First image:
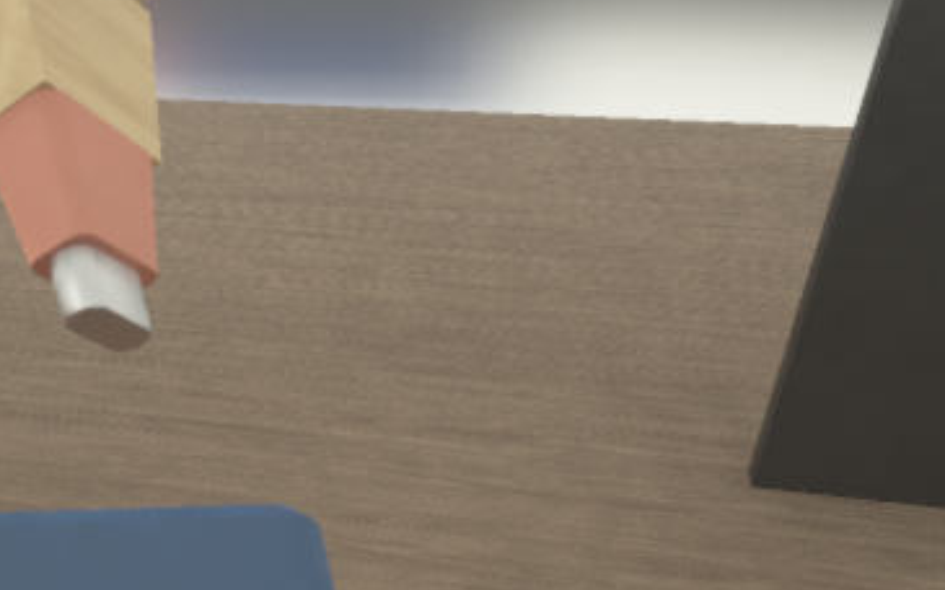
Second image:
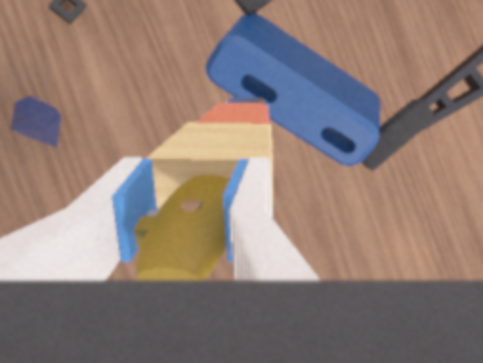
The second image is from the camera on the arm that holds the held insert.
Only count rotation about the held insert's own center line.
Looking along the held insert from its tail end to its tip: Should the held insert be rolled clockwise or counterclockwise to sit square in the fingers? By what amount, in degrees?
clockwise, 0.4°
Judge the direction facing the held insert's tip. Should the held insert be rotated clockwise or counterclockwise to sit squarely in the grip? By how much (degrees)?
counterclockwise, 0.4°
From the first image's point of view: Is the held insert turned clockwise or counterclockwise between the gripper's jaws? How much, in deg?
clockwise, 0.4°
